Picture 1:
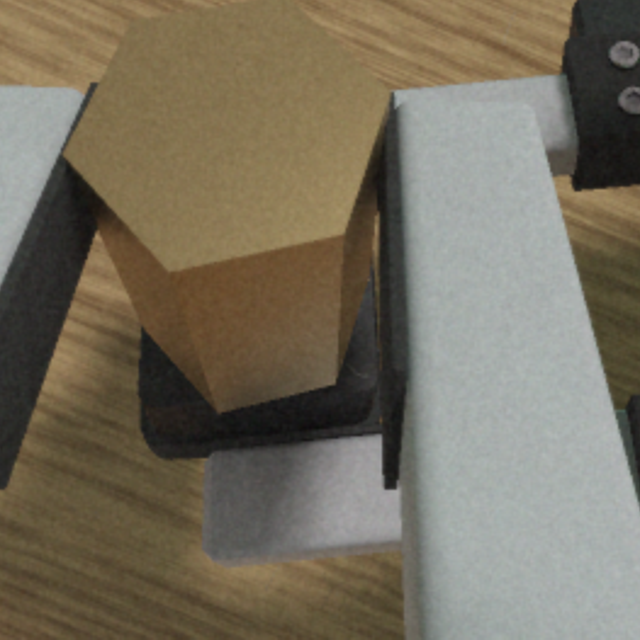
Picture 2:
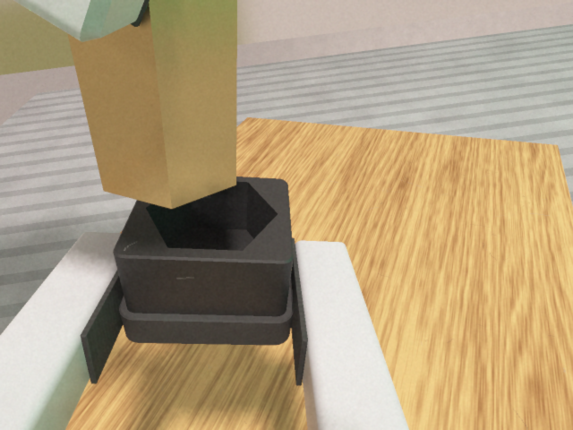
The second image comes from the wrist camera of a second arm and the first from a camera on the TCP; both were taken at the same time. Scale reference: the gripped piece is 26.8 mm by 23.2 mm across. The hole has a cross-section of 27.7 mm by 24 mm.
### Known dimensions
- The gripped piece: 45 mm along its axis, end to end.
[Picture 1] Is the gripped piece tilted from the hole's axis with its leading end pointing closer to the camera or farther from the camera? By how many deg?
0°
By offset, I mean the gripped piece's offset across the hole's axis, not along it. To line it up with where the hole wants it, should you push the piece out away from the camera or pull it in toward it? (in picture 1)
Push out
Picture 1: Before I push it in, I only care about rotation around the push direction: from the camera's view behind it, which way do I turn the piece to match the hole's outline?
Counterclockwise
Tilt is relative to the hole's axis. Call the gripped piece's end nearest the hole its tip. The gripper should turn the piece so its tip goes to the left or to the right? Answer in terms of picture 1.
So the tip goes to the left.
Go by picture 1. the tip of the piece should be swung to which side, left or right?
left
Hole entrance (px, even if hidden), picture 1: (260, 270)
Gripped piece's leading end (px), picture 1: (258, 301)
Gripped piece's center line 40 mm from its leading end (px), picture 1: (236, 150)
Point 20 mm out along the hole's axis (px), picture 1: (257, 207)
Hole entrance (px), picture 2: (212, 210)
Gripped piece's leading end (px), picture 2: (172, 169)
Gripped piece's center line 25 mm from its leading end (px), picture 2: (158, 30)
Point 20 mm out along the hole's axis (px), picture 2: (209, 122)
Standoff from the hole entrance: 9.5 mm
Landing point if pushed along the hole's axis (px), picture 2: (176, 209)
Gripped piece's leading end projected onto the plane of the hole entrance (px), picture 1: (260, 326)
